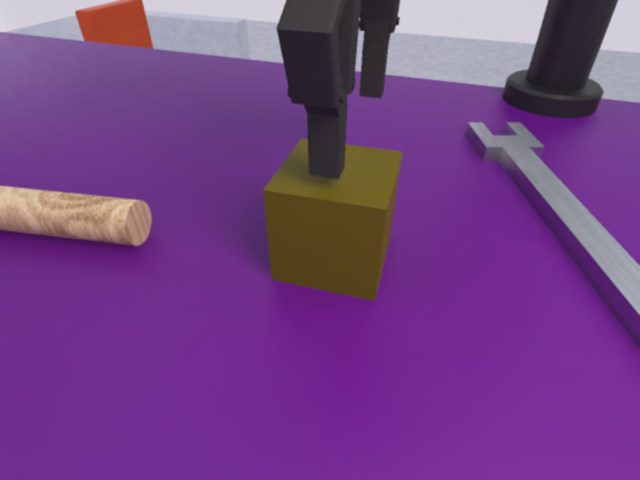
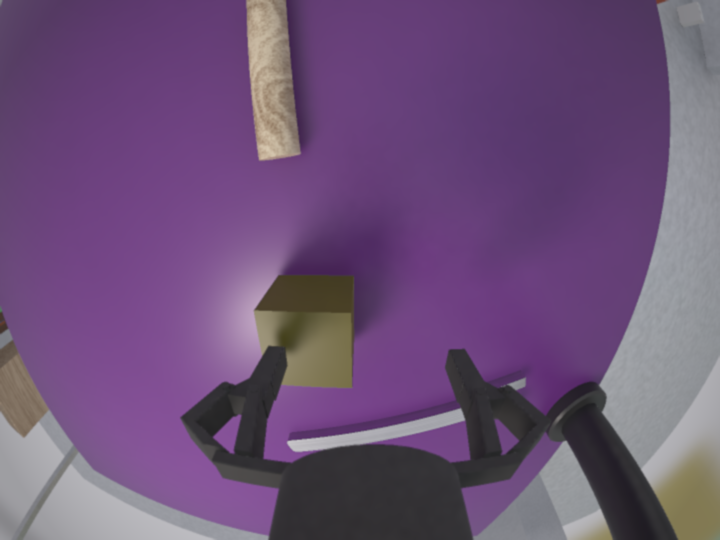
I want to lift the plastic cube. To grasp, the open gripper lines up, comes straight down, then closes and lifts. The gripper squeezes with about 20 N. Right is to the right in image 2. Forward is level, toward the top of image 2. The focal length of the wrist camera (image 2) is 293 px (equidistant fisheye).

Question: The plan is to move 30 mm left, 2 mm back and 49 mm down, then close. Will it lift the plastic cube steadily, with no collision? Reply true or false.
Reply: true
